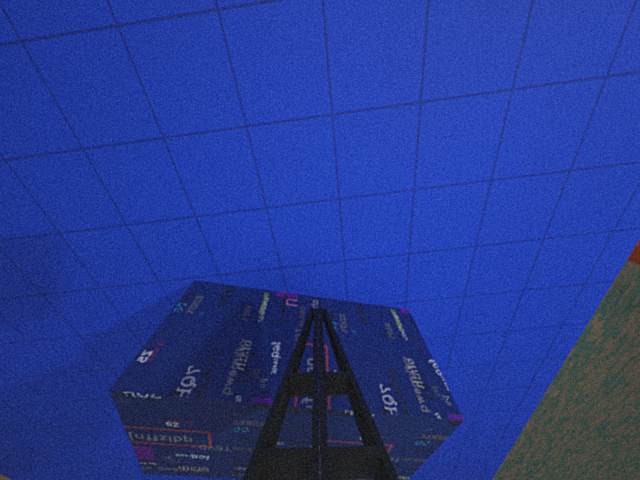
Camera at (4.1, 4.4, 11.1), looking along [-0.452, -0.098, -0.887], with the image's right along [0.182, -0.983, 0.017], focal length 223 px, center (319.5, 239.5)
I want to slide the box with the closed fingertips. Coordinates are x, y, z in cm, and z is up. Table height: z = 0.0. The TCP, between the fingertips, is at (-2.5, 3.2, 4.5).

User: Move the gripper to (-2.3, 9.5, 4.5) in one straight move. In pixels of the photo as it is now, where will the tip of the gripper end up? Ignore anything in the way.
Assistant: (150, 287)

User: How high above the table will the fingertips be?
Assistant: 4.5 cm

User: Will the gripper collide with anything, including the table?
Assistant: No.

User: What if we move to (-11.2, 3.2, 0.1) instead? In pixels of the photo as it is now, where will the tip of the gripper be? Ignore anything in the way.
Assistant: (297, 352)

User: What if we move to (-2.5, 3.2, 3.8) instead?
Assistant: (317, 300)

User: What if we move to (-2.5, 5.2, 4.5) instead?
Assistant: (267, 306)

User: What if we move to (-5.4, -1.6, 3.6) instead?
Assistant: (399, 349)
